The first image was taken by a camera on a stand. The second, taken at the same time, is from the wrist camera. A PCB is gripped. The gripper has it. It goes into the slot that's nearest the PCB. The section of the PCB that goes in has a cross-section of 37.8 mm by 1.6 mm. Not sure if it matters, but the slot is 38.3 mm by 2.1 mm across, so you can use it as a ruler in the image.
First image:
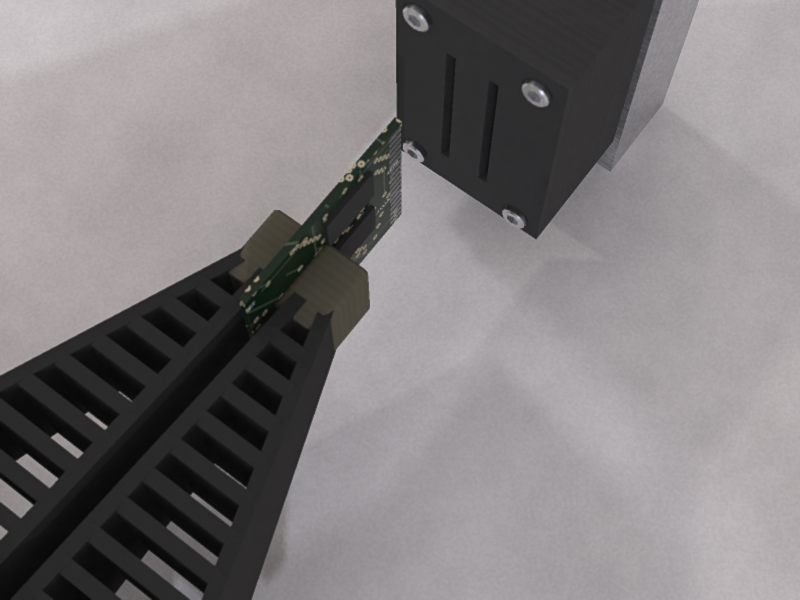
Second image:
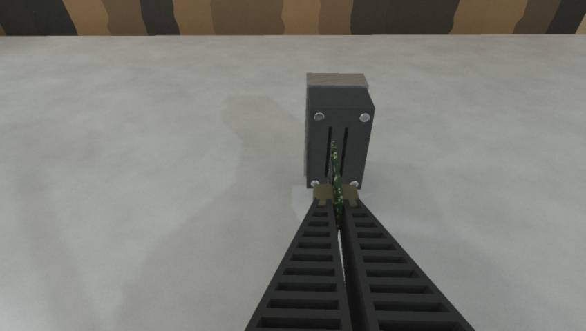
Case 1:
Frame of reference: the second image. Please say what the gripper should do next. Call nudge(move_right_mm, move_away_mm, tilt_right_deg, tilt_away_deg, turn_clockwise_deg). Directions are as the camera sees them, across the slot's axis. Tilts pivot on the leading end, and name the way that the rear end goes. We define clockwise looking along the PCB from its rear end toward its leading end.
nudge(-0.1, -0.1, 0, 0, 0)
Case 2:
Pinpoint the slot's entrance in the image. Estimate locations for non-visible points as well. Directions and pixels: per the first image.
(447, 109)
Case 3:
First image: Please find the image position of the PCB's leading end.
(399, 168)
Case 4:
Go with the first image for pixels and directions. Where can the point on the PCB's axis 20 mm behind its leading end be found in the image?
(335, 243)
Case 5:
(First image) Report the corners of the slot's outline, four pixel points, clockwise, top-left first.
(446, 52), (455, 58), (449, 158), (440, 152)
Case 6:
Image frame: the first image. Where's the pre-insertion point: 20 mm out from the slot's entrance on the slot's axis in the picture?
(386, 181)
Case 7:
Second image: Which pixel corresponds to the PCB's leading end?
(330, 168)
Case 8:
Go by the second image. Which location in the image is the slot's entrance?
(328, 153)
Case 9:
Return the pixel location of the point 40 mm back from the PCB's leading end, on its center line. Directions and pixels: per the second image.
(336, 218)
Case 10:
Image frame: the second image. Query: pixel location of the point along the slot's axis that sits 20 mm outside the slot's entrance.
(330, 172)
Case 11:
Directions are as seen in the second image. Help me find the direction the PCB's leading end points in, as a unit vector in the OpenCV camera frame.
[0.02, -0.59, 0.80]
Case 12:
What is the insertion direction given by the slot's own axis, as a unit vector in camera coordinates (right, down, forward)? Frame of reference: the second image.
[0.02, -0.59, 0.80]
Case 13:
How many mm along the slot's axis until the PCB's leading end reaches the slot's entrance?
16.2 mm
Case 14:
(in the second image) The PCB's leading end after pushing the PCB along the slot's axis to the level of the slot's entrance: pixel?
(328, 153)
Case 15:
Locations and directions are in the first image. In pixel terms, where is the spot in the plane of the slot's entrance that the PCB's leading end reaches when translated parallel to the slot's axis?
(448, 109)
